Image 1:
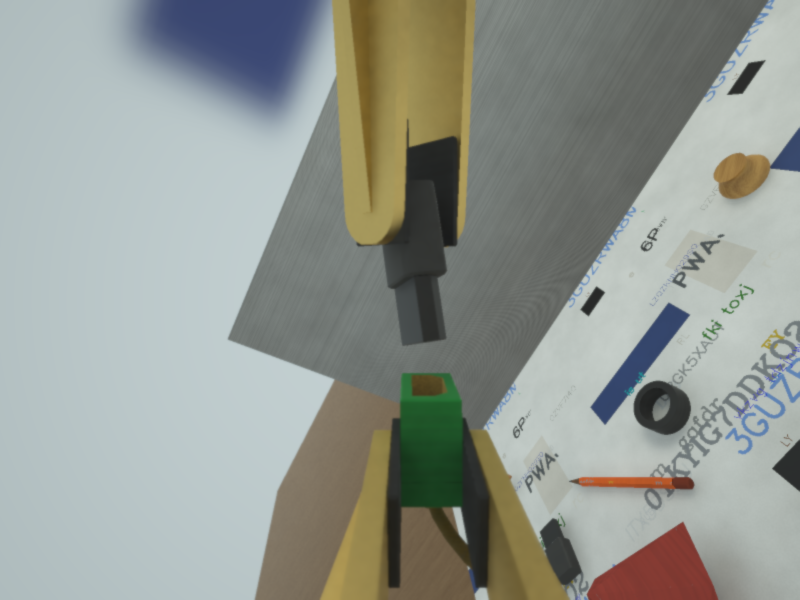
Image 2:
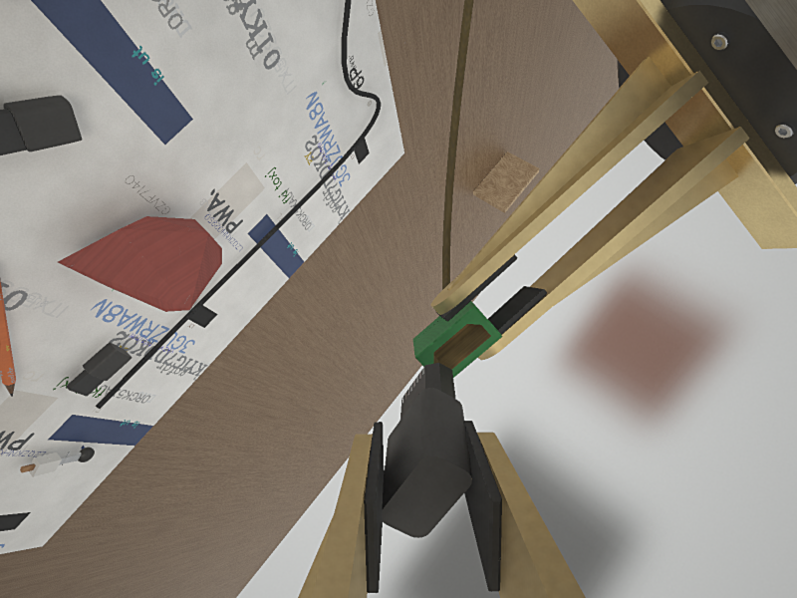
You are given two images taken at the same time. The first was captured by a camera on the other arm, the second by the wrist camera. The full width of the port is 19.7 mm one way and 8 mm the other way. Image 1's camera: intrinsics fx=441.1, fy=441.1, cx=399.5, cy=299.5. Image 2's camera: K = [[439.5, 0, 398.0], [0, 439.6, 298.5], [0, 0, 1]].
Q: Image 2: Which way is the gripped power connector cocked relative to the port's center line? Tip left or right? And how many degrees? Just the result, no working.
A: 6° right
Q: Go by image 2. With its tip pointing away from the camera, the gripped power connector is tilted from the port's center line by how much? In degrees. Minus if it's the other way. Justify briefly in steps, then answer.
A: Tip at [424, 387]
30 mm back along its center line: [424, 457]
If it were straight, that would be at [431, 433]
The difference has a component of 22.9 px away from the camera
At about 4.01 px/mm, that's 22.9 / 4.01 = 5.7 mm
Its back end leans asin(5.7 / 30) = 11° that way, so its tip points towards the camera
=> -11
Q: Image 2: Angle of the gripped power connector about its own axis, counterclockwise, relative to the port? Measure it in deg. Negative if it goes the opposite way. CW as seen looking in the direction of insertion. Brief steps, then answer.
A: Across its tip, its midline runs from [413, 381] to [434, 393]
Matched to the port, that would run from [415, 378] to [432, 395]
So it's rolled about 18° counterclockwise
=> 18
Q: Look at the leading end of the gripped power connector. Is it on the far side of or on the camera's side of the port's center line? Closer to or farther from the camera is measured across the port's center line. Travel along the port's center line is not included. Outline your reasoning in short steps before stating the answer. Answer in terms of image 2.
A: Image 2: tip at [424, 387], port at [459, 347]
Image 1: tip at [424, 342], port at [428, 384]
Let g be the gap along the axis, d the offset away from image 2's camera, and s the offset to the right in image 2
s ≈ -13.8 mm
In image 2 it looks 6.1 mm out along the axis: 0.29 g + 0.94 d + 0.16 s = 6.1
In image 1 it looks 11.3 mm out along the axis: 0.97 g + 0.09 d - 0.24 s = 11.3
Solving: g = 7.6 mm, d = 6.5 mm
=> far side
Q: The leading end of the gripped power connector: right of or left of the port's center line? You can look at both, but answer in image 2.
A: left
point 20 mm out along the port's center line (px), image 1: [427, 302]
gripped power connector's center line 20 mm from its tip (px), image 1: [414, 271]
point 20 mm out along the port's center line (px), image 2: [469, 367]
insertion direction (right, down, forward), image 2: [0.00, -0.16, 0.99]
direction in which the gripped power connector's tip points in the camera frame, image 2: [0.05, -0.37, 0.93]
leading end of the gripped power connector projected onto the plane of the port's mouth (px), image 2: [422, 378]
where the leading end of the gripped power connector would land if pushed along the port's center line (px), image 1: [425, 370]
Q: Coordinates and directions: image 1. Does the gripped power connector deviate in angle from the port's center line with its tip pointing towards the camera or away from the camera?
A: towards
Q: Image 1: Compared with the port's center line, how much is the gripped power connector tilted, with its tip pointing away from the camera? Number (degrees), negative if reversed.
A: -10
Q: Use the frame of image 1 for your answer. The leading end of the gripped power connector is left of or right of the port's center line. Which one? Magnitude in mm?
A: 0.8 mm left
